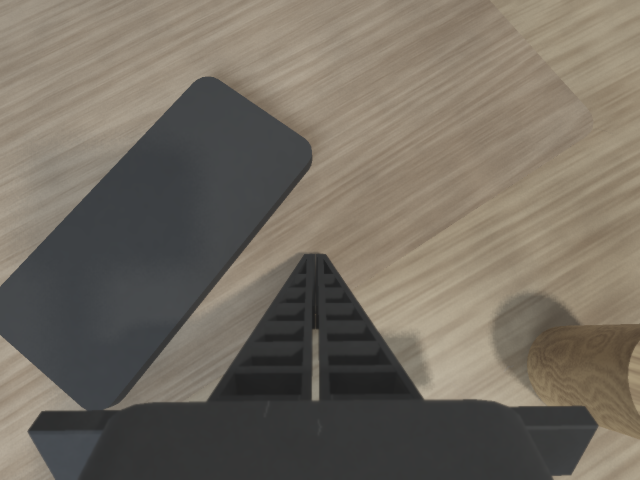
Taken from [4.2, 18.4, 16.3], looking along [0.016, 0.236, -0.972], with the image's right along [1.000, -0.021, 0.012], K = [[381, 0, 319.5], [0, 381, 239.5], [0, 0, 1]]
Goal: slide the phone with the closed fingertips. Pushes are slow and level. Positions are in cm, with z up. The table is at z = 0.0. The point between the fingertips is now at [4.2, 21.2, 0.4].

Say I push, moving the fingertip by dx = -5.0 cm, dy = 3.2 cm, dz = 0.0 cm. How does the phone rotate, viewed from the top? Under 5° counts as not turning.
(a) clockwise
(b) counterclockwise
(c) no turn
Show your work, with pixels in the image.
The push goes from [315, 264] to [199, 194].
In the image, it goes mostly left.
The center of mass is at [161, 228].
The push's line passes above the center of mass.
Pushing left, above the center of mass, turns it counterclockwise.
Answer: b
